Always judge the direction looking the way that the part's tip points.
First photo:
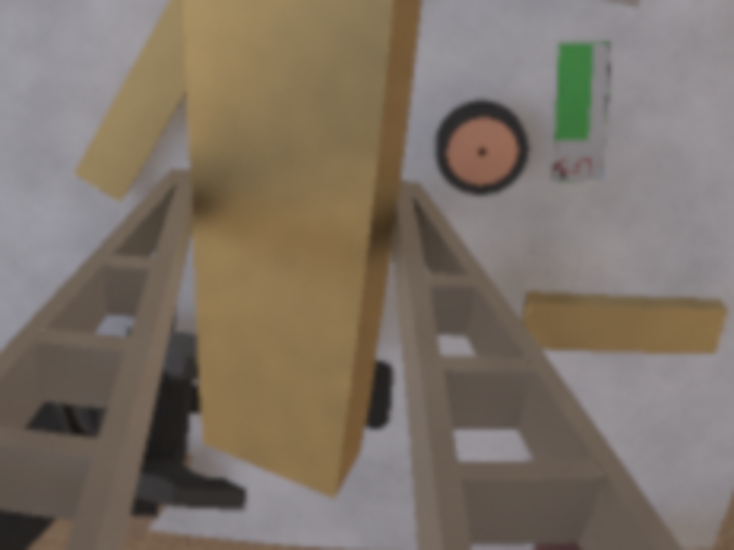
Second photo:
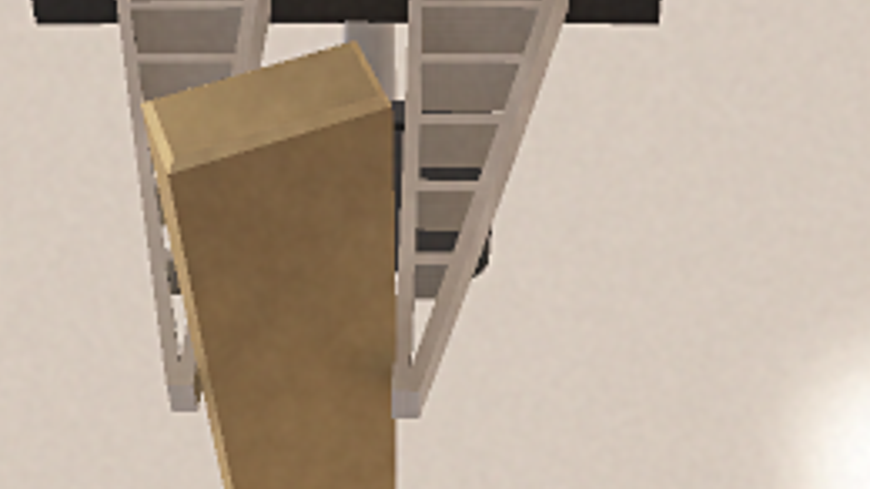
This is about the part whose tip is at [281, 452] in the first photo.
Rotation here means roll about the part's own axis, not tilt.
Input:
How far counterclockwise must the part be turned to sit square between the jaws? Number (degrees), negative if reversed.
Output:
+24
